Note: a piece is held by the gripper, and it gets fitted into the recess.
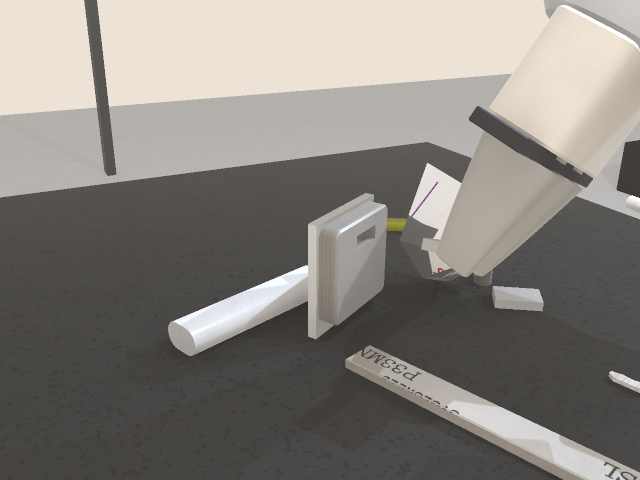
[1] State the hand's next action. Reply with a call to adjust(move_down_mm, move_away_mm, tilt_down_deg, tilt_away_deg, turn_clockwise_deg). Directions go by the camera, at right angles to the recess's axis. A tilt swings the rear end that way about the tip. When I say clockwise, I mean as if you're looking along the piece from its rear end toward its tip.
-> adjust(3.8, 6.6, -1, 1, -20)
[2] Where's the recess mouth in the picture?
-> (366, 237)
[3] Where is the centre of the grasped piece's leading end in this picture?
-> (428, 244)
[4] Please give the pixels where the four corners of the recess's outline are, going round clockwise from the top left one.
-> (357, 236), (375, 224), (375, 238), (356, 250)
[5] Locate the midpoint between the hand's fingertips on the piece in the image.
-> (459, 266)
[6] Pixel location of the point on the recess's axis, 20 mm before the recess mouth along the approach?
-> (402, 246)
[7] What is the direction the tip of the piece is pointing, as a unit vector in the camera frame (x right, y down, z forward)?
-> [-0.83, -0.22, 0.51]
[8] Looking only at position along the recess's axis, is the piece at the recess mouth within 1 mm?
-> No
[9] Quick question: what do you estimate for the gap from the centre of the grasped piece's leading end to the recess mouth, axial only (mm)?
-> 35.1 mm
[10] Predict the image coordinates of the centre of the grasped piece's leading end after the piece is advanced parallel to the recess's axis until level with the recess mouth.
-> (362, 228)
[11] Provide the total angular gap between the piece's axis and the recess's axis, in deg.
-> 1°
